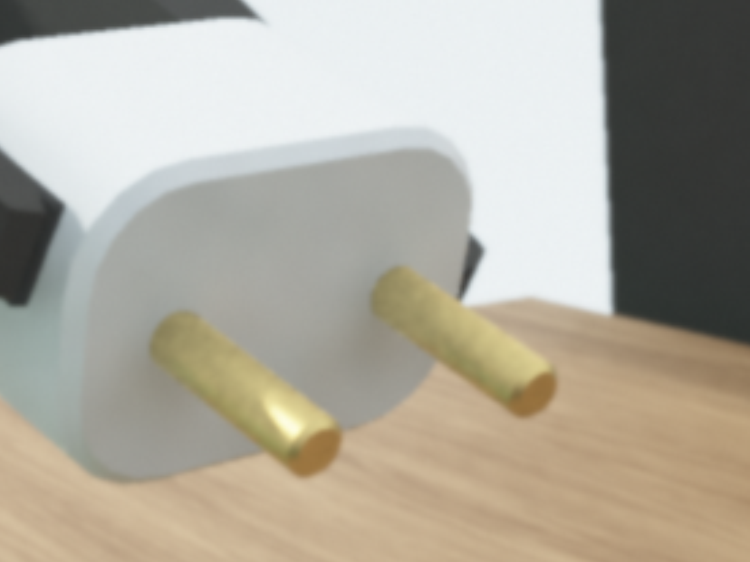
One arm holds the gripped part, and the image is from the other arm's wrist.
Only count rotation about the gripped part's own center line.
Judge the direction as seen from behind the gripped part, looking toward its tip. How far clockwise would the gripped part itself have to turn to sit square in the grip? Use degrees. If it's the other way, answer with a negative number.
-16

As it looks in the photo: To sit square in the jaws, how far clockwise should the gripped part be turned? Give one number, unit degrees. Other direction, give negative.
16

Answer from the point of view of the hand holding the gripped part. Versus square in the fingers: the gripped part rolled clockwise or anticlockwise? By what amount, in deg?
clockwise, 16°

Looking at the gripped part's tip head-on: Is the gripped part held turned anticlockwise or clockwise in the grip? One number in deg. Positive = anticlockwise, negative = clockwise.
16
